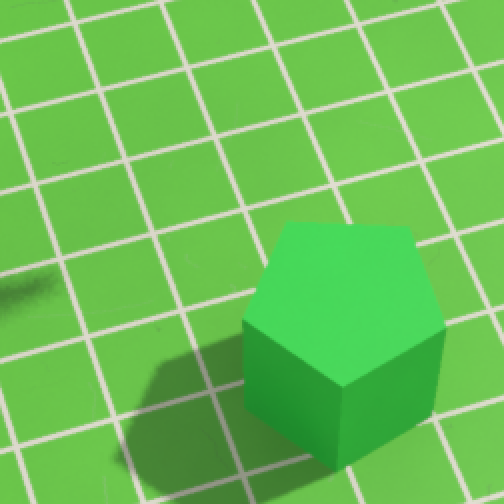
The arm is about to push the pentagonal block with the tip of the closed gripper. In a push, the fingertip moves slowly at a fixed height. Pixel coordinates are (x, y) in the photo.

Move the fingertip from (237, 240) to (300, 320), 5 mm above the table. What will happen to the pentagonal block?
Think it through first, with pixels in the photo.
In the photo, it goes mostly down.
The center of mass is at (342, 342). Projected to the push's height, it's at (340, 374).
The push's line passes through the center of mass.
Pushing down, through the center of mass, slides it with almost no turn.
Answer: It slides along with almost no turn.
